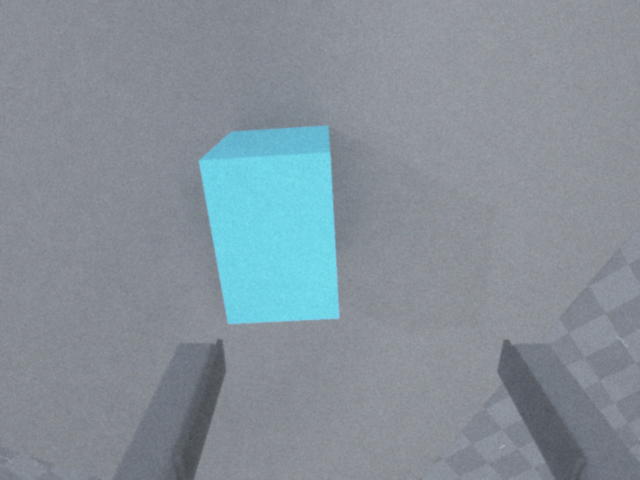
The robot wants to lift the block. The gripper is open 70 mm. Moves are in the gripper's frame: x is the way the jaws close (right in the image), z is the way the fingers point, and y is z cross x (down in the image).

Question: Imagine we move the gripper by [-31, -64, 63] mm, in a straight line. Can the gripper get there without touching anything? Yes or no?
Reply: Yes
